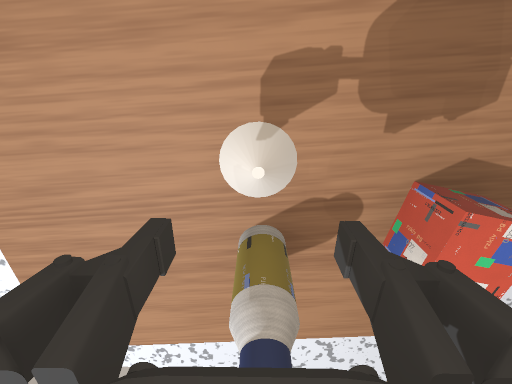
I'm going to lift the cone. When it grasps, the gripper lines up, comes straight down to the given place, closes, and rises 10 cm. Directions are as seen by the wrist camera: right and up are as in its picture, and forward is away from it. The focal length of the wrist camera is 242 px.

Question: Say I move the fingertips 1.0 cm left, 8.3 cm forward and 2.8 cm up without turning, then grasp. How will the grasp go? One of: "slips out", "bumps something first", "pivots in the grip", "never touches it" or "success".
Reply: slips out

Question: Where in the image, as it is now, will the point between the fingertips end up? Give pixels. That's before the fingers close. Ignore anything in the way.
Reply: (243, 181)
